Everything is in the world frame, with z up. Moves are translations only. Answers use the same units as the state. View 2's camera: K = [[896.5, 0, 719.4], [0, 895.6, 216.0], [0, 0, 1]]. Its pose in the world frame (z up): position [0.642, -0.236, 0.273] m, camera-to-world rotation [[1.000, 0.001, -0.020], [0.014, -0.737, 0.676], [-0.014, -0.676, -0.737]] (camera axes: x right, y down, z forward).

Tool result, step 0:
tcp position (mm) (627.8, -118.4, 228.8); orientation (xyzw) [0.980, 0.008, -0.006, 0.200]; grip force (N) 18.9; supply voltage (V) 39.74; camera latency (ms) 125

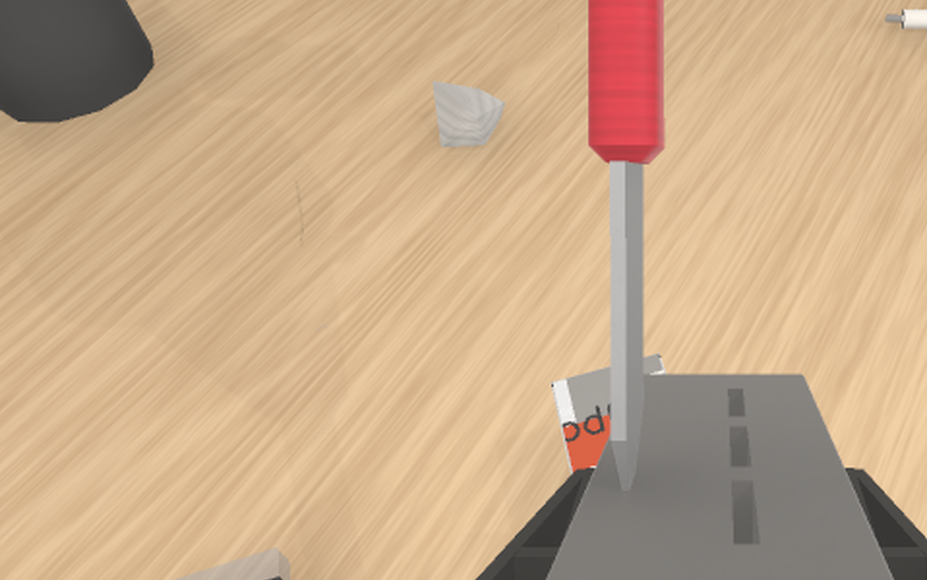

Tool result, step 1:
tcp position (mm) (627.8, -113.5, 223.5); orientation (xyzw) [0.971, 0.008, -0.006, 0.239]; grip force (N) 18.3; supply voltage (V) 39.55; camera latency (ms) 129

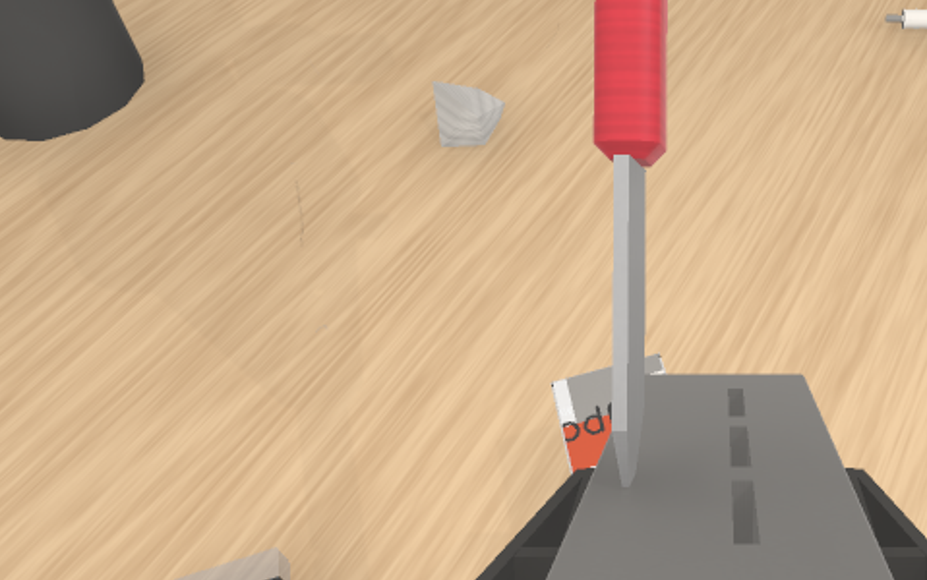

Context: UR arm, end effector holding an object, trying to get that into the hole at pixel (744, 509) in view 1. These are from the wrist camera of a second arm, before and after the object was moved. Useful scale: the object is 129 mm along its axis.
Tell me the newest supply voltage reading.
39.55 V
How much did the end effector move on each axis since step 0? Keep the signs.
(0.0, 4.9, -5.3)
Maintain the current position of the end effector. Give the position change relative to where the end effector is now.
(0.0, 0.0, 0.0)
